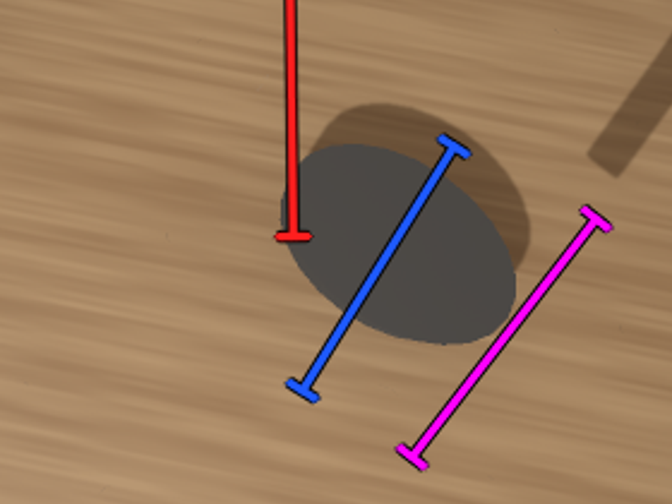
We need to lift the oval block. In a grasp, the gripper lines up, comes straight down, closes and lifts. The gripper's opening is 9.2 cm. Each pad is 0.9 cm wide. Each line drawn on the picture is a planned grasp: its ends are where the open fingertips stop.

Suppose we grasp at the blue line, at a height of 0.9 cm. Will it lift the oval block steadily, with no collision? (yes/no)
yes
